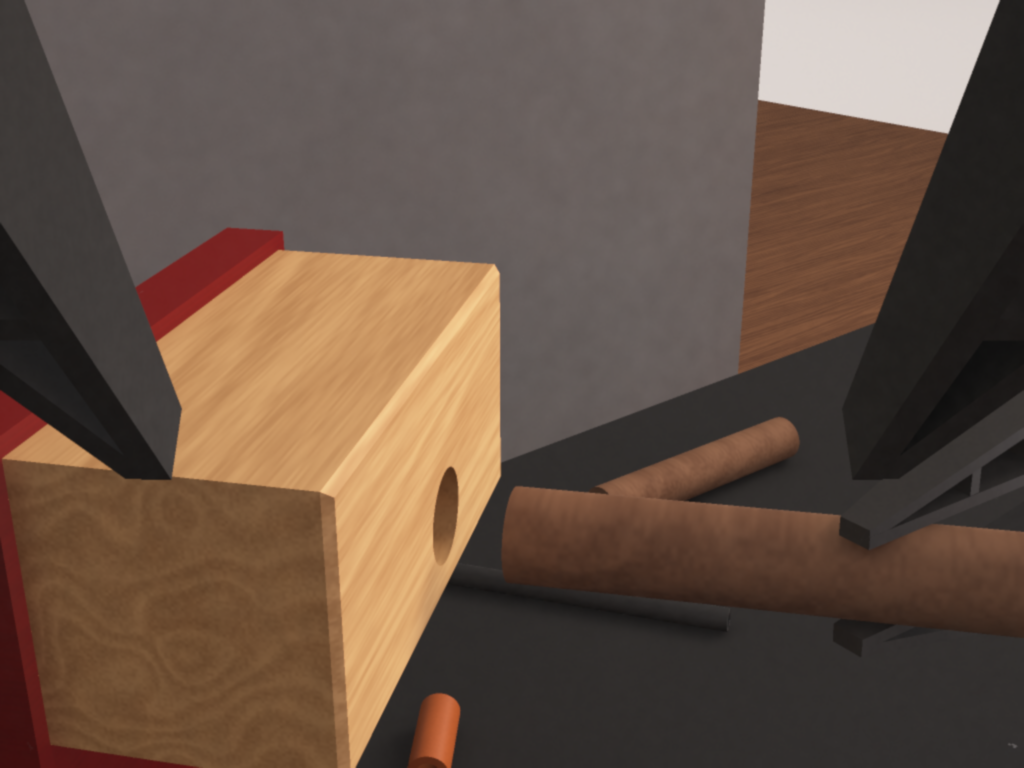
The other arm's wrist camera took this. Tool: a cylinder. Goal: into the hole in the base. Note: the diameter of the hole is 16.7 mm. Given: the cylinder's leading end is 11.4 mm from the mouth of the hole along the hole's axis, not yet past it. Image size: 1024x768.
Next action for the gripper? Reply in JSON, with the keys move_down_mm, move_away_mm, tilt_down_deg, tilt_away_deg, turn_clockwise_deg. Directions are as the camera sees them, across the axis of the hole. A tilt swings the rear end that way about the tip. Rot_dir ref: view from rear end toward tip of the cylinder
{"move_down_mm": -1.8, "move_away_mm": -1.2, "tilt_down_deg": 1, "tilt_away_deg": 1, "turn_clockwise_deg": 0}
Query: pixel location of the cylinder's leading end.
(512, 534)
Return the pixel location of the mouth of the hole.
(446, 516)
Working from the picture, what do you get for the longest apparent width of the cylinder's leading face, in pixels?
97 px
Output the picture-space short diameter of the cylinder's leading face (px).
20 px
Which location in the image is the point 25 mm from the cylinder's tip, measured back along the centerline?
(662, 549)
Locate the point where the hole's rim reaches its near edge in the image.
(434, 514)
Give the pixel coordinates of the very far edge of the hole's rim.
(457, 517)
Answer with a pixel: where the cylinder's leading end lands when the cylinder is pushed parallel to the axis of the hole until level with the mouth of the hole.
(446, 527)
